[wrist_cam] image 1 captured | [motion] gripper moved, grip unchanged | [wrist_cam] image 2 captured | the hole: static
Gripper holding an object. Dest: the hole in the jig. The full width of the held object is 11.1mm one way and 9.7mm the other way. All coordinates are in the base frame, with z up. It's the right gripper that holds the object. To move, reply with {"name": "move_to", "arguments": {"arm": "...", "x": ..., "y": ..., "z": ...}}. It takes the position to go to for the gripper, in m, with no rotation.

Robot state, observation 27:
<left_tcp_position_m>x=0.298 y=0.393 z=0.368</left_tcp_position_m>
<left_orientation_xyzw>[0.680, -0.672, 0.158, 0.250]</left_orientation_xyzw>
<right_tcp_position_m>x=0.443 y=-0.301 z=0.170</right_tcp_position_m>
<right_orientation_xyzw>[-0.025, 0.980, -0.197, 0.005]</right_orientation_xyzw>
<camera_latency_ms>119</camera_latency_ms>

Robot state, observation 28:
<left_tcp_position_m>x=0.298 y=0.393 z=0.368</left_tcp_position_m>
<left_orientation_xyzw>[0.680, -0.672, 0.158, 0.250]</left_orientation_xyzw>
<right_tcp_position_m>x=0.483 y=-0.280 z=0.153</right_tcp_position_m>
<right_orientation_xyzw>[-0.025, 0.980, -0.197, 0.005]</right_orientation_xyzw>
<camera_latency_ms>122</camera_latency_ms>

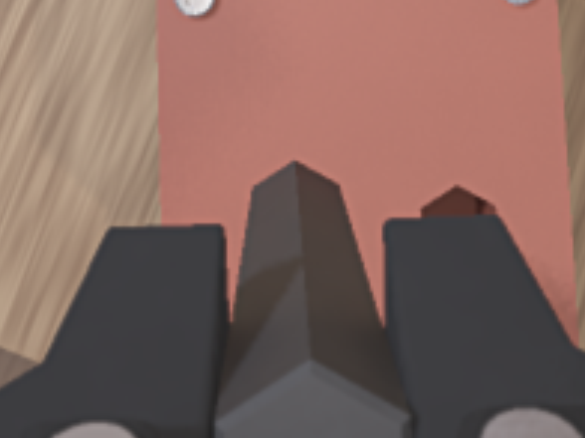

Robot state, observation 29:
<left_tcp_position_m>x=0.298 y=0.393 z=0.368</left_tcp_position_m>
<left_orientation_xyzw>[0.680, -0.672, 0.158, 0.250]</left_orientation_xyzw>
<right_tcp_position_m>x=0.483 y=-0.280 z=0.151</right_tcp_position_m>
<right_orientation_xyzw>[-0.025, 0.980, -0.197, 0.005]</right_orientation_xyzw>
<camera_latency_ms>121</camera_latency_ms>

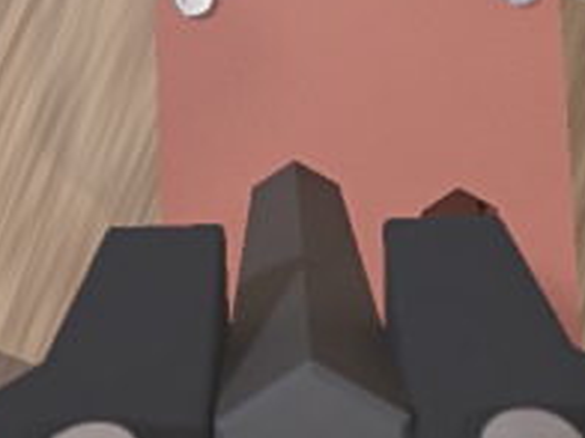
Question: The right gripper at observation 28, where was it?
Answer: x=0.483 y=-0.280 z=0.153
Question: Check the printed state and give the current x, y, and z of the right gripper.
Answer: x=0.483 y=-0.280 z=0.151
